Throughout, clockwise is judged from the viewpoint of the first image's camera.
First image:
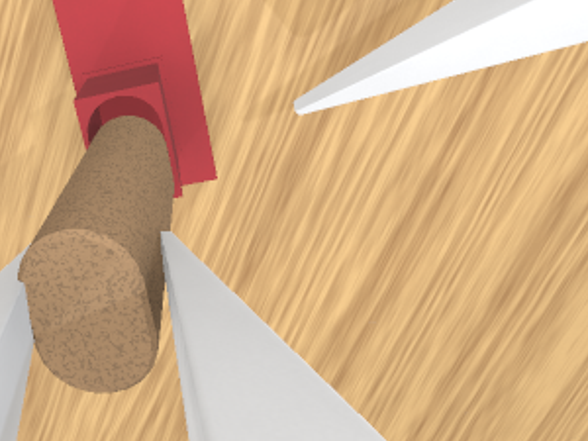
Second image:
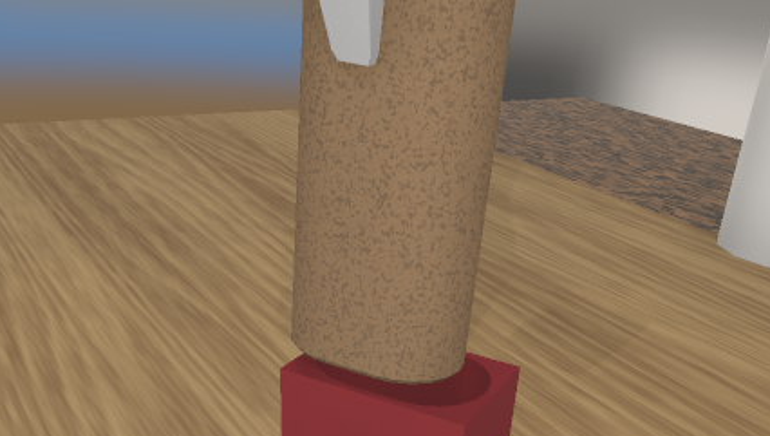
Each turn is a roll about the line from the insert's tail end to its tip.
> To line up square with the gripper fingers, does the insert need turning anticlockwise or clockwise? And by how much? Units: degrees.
8° clockwise
